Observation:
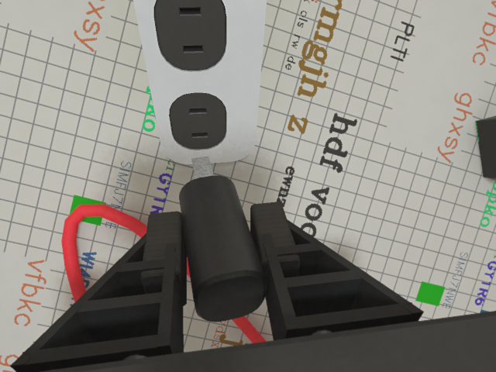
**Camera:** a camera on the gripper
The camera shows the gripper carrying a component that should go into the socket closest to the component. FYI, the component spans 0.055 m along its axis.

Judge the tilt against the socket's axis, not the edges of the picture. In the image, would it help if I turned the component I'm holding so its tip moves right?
Yes
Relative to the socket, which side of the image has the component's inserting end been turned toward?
Left
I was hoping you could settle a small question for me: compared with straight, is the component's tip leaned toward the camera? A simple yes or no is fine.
No
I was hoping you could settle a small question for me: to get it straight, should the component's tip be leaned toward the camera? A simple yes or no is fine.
Yes
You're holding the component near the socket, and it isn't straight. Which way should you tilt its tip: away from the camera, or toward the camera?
toward
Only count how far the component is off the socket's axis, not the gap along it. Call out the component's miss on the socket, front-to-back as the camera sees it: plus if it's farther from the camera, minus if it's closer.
+2 mm
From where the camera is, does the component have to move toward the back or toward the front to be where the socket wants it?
front
